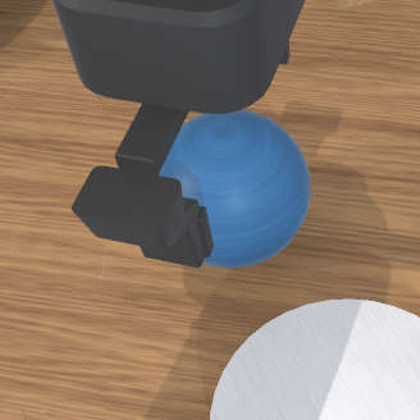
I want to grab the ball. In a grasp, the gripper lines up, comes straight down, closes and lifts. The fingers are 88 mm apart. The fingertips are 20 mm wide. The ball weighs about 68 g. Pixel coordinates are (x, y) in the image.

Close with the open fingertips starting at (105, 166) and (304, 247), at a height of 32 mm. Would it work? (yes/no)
yes
